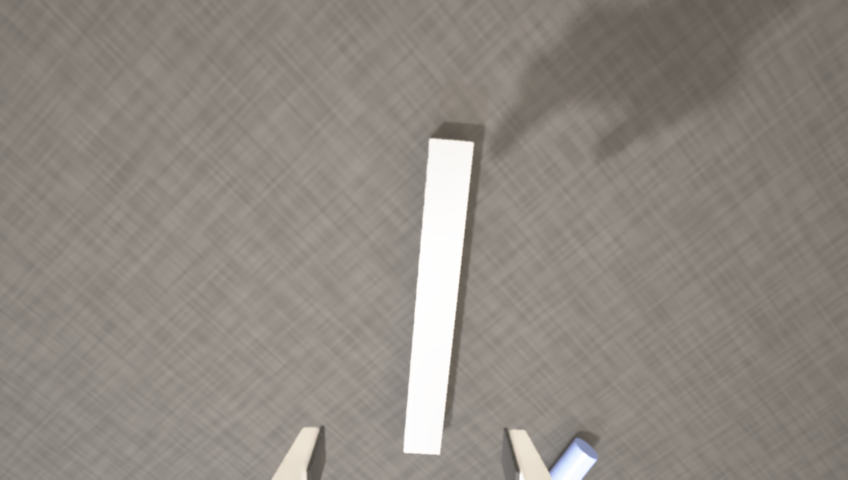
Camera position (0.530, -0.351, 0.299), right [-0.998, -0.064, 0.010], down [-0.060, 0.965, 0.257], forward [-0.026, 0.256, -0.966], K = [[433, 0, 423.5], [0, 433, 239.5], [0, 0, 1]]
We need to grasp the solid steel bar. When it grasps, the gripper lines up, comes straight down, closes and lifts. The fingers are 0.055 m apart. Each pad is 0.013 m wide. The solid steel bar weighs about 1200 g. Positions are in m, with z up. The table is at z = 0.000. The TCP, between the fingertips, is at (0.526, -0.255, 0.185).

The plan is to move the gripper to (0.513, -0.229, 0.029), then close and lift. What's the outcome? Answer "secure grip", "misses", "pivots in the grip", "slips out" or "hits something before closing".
misses

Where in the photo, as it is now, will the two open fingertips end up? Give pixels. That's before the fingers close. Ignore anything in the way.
(393, 311) and (474, 312)

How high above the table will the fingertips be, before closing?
0.029 m

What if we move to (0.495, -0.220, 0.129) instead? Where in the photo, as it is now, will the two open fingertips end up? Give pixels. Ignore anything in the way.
(418, 423) and (537, 424)

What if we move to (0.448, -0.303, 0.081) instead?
(518, 229) and (624, 231)

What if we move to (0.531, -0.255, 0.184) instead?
(309, 440) and (486, 442)
